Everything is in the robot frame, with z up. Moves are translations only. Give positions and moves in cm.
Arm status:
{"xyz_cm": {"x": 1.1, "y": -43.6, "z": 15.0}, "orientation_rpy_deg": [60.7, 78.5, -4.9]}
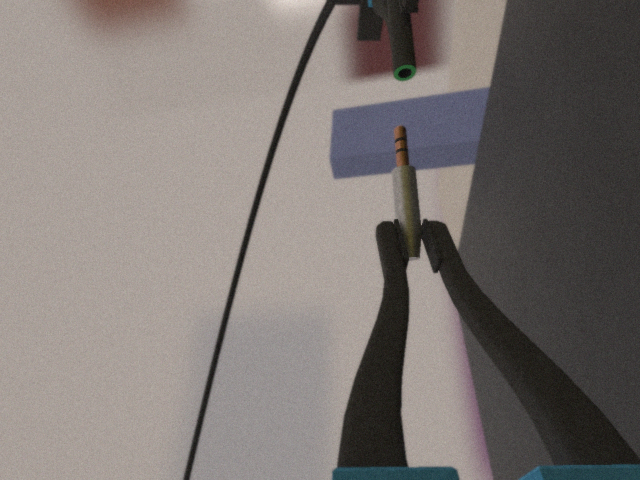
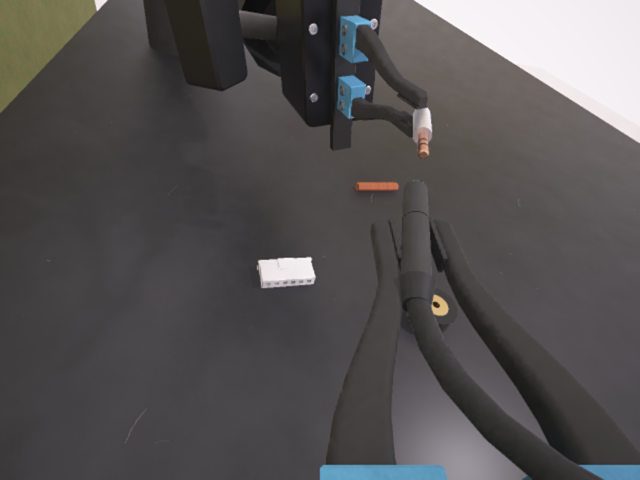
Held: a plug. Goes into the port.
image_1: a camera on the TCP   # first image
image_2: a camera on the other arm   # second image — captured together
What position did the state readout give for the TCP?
{"x": 1.1, "y": -43.6, "z": 15.0}
